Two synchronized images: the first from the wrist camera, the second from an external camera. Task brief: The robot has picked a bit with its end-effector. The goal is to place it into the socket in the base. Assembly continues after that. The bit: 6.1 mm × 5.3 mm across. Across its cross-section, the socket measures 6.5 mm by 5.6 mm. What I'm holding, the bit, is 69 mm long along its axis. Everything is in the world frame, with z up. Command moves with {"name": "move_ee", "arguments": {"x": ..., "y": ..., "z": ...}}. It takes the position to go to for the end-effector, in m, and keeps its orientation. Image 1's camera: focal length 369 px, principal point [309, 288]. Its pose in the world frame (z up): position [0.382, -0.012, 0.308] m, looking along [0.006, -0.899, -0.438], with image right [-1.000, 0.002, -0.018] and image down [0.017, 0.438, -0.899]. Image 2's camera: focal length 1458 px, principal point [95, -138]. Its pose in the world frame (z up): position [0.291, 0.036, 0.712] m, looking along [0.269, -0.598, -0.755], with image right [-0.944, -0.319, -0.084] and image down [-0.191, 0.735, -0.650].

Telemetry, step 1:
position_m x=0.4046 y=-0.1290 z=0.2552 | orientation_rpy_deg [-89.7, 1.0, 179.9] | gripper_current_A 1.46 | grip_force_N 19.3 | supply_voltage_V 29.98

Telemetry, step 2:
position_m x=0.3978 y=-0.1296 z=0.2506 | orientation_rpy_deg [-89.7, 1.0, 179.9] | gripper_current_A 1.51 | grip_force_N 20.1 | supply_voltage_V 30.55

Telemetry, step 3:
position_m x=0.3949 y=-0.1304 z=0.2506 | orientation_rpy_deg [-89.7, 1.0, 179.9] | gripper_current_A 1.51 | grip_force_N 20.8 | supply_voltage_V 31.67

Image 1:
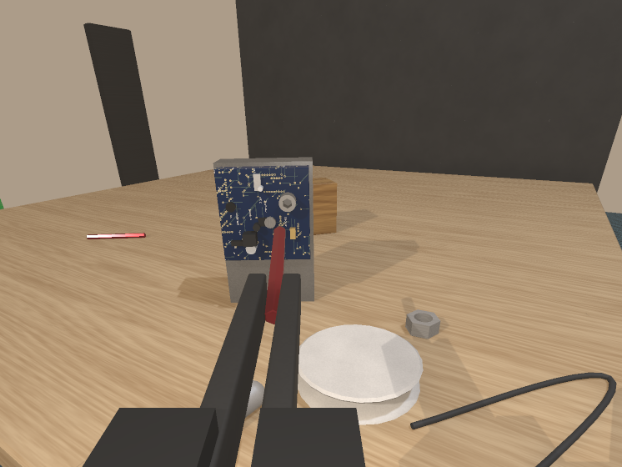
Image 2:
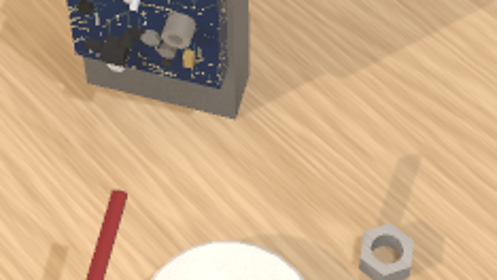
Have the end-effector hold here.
{"name": "move_ee", "arguments": {"x": 0.3949, "y": -0.1304, "z": 0.2506}}
